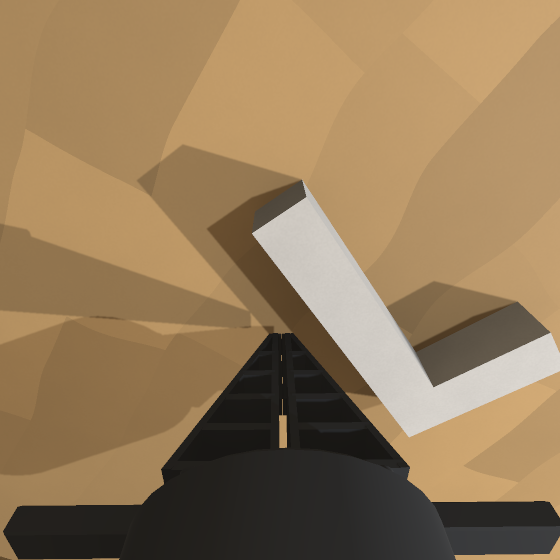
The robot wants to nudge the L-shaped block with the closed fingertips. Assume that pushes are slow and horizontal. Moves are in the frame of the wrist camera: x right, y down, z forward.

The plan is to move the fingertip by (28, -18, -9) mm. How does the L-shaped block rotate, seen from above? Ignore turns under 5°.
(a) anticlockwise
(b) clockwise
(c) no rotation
b

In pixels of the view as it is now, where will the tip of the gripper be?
(365, 291)

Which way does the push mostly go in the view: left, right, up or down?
right

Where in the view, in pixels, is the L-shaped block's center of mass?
(398, 332)

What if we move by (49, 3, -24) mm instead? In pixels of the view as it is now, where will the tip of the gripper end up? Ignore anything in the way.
(446, 363)
